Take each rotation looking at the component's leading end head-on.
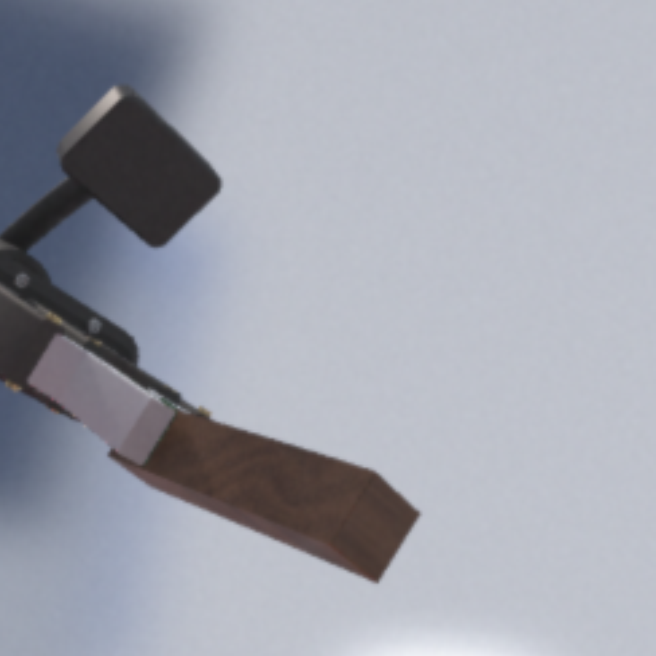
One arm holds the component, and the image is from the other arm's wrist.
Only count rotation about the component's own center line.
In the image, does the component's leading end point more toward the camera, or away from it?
Toward
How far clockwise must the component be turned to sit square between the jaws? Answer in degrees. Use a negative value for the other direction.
-6
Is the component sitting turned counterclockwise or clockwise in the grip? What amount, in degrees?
Clockwise, 6°
